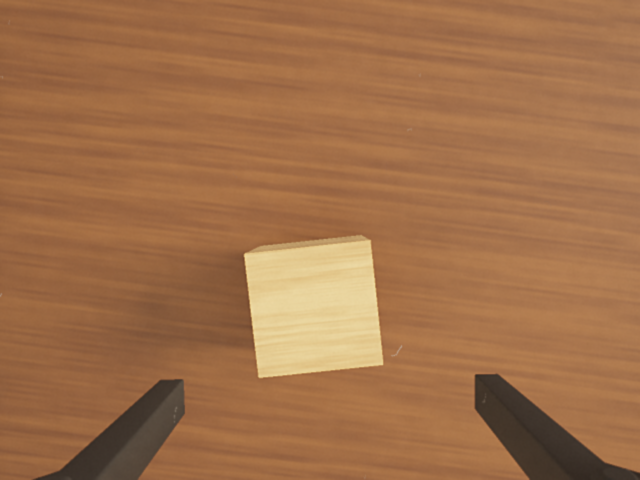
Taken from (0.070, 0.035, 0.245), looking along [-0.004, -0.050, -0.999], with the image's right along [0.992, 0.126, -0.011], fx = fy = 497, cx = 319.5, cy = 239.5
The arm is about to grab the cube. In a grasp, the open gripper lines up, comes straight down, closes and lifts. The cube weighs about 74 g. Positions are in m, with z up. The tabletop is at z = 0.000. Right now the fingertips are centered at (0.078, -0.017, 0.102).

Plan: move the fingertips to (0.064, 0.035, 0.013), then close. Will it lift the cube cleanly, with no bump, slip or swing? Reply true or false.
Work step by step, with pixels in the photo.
Open fingertips: (221, 215) and (403, 211)
Their height above the table: 0.013 m
Way in: clear.
Between the pads: nothing. They close 0.006 m to the side of it.
Answer: false

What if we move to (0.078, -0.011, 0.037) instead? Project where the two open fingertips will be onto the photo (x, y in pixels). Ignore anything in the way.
(229, 326) and (431, 322)

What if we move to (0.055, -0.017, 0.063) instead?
(153, 351) and (382, 347)

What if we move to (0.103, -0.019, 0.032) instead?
(285, 350) and (482, 346)

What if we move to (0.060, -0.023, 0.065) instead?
(162, 370) and (392, 366)

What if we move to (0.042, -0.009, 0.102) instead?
(66, 355) and (356, 349)

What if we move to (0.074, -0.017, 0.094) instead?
(181, 386) and (456, 381)
